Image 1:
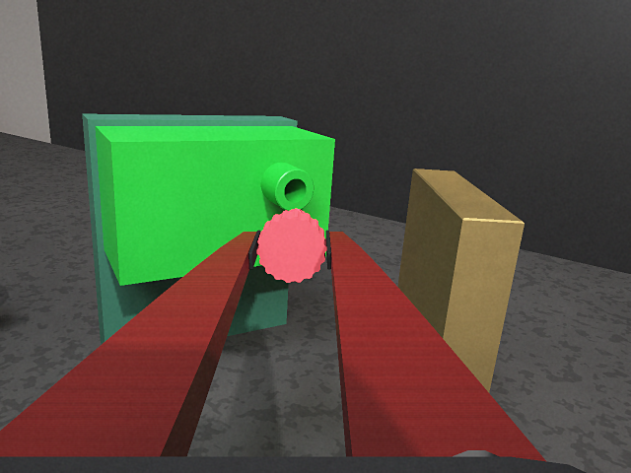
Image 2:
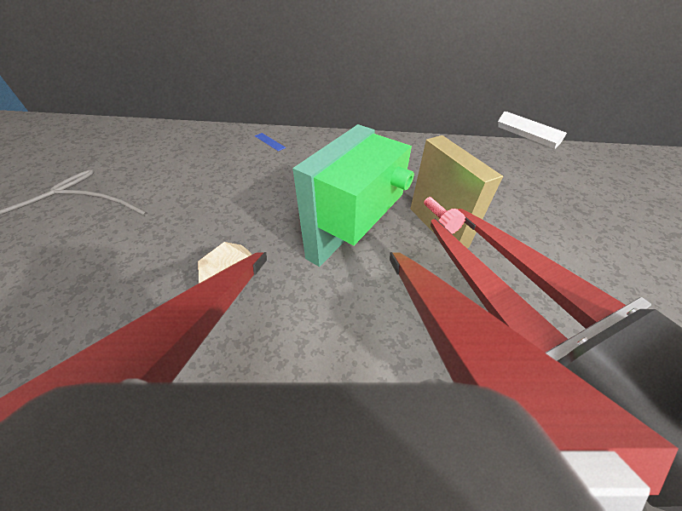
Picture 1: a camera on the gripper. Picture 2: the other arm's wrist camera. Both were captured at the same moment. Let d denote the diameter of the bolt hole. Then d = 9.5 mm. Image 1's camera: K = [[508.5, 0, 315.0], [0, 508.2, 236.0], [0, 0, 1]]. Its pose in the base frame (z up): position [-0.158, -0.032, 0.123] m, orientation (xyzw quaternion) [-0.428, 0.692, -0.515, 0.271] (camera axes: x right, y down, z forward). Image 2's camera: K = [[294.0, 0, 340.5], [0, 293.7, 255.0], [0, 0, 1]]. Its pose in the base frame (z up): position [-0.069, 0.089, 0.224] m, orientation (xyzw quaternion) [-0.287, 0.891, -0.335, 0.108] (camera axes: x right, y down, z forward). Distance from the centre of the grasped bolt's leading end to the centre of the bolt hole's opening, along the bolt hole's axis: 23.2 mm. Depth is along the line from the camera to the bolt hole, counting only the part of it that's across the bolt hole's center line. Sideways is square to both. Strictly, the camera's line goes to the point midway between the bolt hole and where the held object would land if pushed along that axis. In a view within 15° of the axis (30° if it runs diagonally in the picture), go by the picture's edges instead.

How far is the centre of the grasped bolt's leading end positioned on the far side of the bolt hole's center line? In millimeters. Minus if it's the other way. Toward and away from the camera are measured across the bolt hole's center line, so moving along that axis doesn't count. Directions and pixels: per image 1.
-8.0
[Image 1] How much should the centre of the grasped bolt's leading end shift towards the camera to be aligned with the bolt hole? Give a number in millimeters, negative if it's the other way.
-8.0
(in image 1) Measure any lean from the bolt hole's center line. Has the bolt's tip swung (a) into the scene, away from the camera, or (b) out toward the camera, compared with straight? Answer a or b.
a
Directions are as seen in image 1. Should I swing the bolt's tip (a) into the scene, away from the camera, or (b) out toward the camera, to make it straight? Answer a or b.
b
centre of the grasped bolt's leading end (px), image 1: x=296, y=219
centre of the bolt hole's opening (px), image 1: x=295, y=190
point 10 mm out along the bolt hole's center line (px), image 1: x=307, y=197
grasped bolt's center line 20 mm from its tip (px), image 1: x=293, y=236
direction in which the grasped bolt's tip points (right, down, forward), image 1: [0.00, -0.29, 0.96]
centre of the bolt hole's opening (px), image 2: x=409, y=181
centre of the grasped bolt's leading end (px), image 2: x=427, y=201
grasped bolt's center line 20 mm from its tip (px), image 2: x=443, y=214
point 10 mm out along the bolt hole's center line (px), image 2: x=420, y=185
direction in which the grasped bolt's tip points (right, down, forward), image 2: [-0.42, -0.66, 0.63]
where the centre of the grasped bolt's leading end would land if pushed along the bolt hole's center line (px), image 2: x=402, y=191
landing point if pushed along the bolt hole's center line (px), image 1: x=267, y=201
